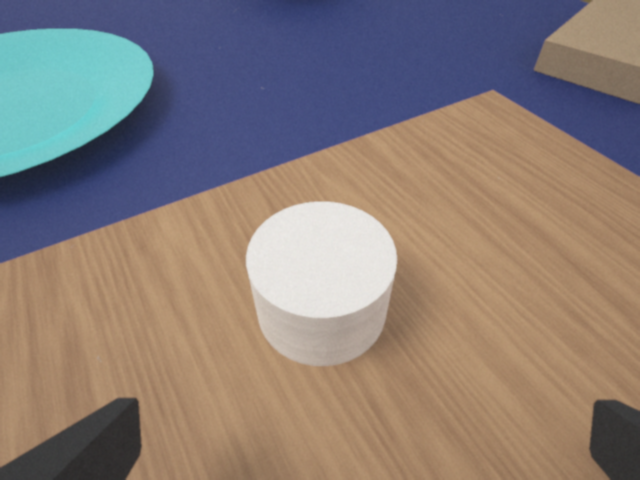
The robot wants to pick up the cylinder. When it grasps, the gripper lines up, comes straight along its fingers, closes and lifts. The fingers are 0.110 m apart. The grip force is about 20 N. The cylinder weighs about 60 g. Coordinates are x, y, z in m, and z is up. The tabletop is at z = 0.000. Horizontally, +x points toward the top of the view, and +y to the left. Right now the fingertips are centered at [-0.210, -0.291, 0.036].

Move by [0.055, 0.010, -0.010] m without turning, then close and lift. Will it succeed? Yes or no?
Yes
